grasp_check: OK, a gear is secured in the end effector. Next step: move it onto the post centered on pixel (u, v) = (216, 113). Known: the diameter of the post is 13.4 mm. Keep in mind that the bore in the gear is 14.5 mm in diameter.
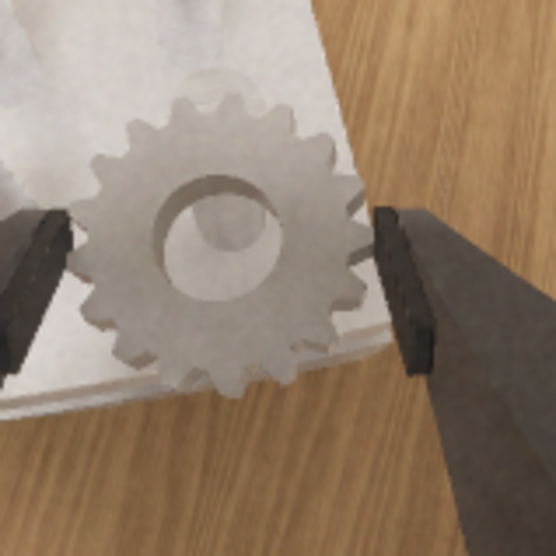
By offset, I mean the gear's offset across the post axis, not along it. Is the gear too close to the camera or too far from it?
Too close

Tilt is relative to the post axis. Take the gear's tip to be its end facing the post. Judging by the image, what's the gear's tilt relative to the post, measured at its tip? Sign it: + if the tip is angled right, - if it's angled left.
4.4°
